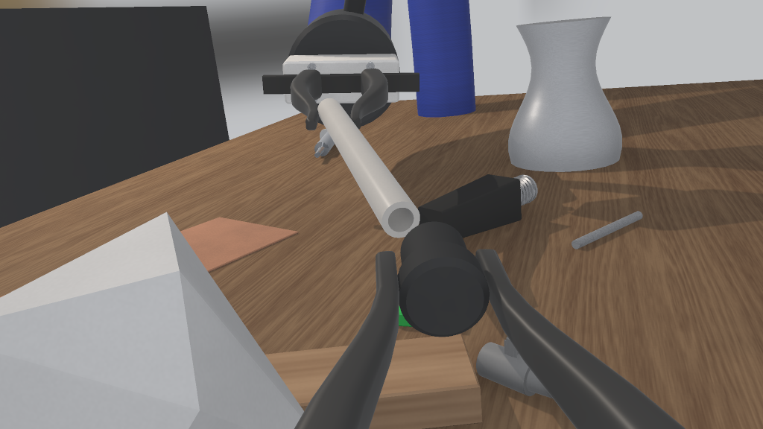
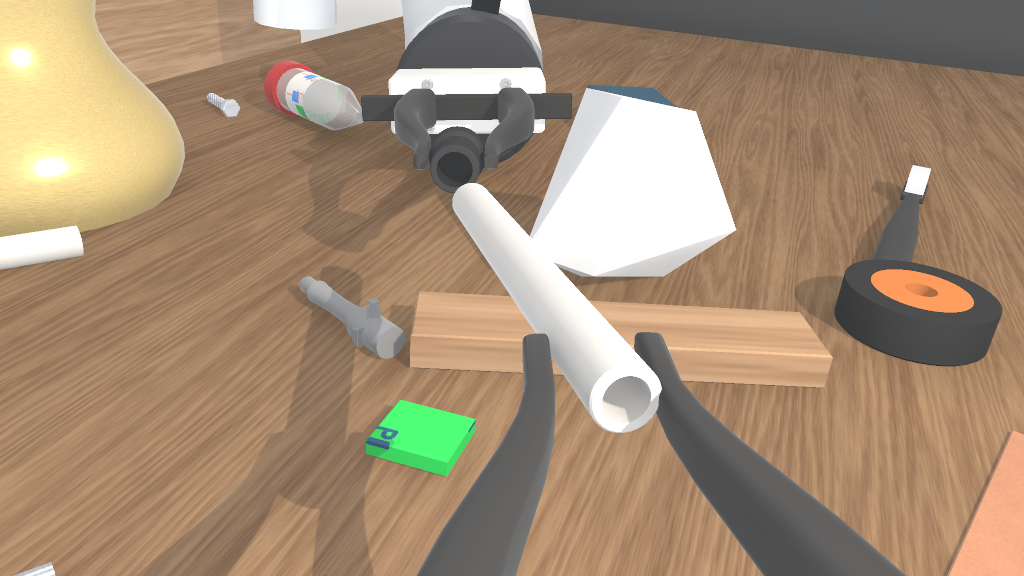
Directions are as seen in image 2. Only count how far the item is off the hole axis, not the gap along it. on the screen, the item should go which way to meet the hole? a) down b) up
b
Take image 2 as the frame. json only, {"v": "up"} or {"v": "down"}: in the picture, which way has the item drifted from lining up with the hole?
{"v": "down"}
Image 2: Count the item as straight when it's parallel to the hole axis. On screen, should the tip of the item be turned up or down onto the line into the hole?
up
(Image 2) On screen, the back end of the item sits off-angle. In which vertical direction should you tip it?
Down
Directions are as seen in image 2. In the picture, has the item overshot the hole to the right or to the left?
It has overshot to the right.
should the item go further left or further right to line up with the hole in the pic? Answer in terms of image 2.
further left
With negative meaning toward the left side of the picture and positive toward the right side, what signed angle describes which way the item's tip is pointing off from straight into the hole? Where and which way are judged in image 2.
-12°
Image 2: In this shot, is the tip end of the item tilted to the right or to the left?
It's tilted to the left.
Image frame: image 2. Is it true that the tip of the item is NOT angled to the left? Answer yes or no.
no
